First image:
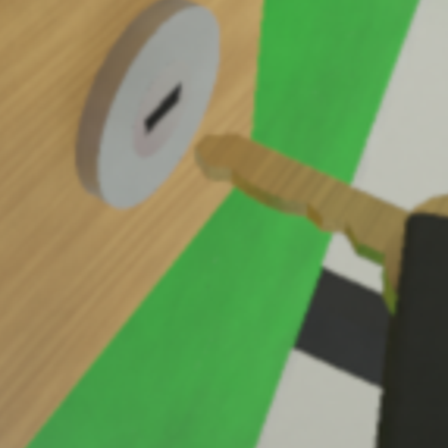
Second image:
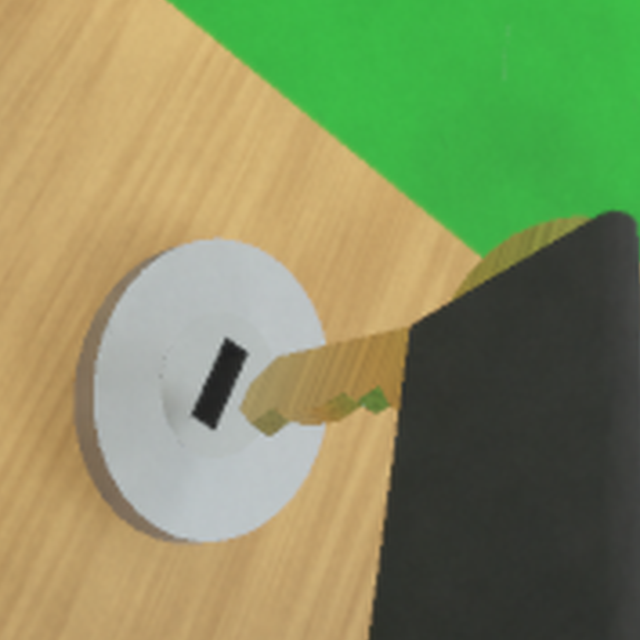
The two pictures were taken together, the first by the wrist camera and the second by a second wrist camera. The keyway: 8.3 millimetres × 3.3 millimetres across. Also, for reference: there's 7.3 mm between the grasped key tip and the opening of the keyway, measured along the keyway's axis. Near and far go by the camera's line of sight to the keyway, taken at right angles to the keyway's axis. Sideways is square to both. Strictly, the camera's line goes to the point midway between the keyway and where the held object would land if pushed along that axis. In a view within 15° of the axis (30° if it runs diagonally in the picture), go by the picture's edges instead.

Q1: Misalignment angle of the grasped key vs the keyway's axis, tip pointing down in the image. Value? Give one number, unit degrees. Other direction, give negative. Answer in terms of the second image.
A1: 0
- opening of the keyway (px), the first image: [162, 108]
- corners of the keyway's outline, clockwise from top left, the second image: [225, 336], [248, 352], [214, 431], [189, 415]
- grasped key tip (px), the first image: [199, 148]
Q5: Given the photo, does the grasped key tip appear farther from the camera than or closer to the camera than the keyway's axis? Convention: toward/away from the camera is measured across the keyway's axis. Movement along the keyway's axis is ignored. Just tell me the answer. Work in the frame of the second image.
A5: closer
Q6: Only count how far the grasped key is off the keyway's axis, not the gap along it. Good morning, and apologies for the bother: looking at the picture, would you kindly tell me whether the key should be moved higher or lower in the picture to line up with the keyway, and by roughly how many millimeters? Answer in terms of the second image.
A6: Higher, by 2.5 mm
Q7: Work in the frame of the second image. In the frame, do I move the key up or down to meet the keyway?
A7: up
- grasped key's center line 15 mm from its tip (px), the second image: [353, 384]
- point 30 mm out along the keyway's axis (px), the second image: [420, 339]
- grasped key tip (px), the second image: [253, 404]
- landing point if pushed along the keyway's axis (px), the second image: [208, 412]
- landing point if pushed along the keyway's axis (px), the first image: [149, 123]
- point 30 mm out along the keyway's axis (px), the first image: [377, 208]
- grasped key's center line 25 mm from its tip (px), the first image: [384, 233]
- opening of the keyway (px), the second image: [220, 383]
